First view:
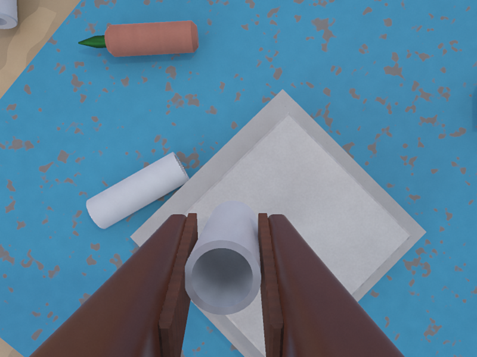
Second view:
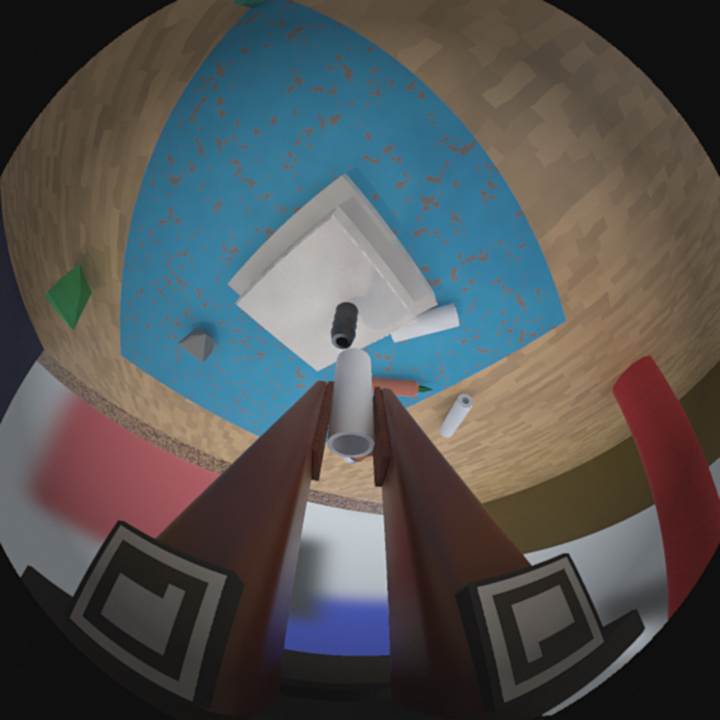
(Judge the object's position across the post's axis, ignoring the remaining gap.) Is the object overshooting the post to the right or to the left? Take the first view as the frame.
left

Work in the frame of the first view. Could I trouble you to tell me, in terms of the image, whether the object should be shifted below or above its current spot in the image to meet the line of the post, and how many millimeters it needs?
Below, 7.3 mm

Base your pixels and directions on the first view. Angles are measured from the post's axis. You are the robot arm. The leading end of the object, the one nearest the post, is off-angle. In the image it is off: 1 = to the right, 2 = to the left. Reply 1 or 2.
1

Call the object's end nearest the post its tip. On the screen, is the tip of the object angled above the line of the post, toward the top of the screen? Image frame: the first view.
Yes

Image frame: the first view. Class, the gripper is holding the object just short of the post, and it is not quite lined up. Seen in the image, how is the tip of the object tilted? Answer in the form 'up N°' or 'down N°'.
up 10.2°
